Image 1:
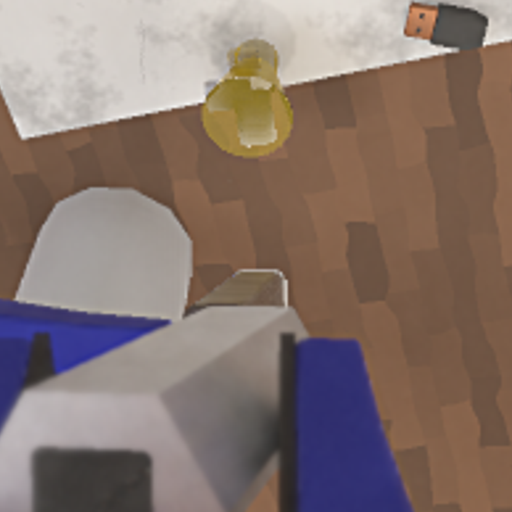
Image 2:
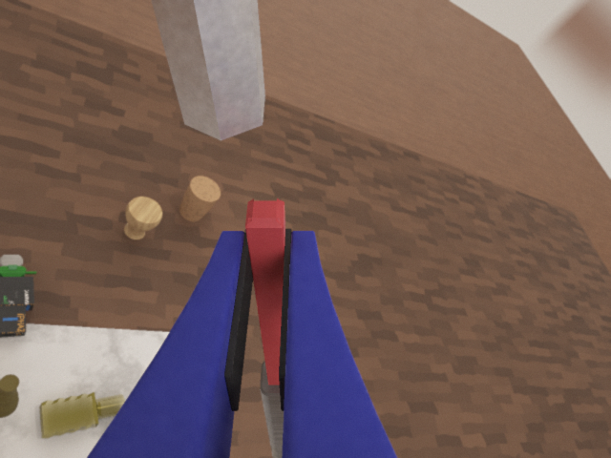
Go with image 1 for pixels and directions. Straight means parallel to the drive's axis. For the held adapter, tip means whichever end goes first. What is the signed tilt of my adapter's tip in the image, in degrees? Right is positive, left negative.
5°

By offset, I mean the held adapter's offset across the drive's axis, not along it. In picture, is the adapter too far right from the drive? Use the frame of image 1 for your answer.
Yes

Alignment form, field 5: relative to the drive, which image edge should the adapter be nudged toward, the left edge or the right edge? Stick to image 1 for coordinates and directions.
Left edge

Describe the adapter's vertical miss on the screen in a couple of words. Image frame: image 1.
Too far up
